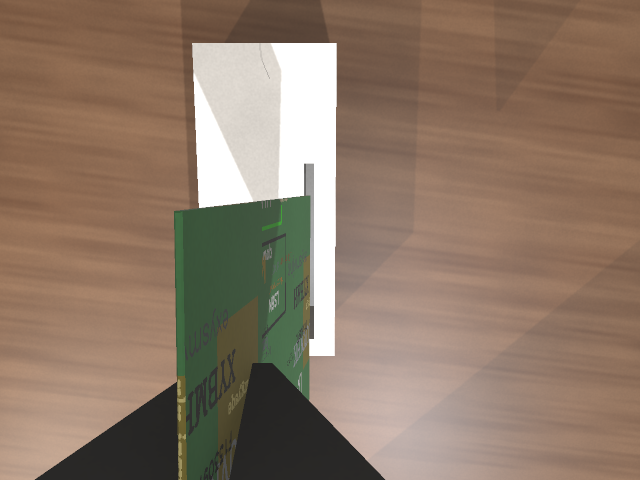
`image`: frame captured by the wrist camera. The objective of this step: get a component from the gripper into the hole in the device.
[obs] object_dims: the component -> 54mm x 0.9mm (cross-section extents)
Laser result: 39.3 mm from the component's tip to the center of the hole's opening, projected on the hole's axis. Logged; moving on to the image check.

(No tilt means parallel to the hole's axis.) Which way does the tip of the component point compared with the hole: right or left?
Right

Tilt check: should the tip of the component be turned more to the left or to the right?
left

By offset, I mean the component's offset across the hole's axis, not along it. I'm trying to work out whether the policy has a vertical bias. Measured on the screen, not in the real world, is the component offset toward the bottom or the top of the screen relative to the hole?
Bottom

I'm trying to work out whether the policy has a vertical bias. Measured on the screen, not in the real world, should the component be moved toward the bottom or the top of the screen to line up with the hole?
Top

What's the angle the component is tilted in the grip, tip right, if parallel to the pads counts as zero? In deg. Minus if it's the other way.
7.9

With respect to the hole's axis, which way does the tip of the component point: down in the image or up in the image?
down

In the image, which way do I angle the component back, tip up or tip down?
Tip up

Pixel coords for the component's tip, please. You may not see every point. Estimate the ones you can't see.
(308, 304)

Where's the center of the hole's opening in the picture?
(309, 254)

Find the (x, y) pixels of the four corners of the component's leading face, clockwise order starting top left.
(306, 201), (310, 201), (309, 404), (305, 404)

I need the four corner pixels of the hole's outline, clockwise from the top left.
(303, 163), (313, 163), (313, 339), (304, 339)

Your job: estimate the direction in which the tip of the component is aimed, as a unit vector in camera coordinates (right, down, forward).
[0.14, -0.10, 0.99]

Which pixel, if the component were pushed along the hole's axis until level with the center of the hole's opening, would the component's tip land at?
(309, 266)
